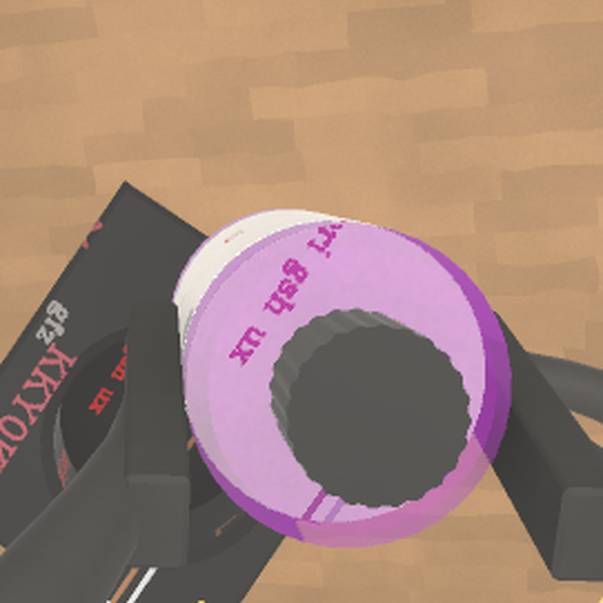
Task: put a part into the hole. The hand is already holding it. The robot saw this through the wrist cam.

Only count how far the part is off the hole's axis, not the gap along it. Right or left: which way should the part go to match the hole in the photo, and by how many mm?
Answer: Left, 15.3 mm
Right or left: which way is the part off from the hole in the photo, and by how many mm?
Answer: Right, 15.3 mm
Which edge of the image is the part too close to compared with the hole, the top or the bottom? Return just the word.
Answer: top
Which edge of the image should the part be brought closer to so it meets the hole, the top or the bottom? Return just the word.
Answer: bottom
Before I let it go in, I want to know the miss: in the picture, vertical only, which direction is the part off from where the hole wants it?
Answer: Up
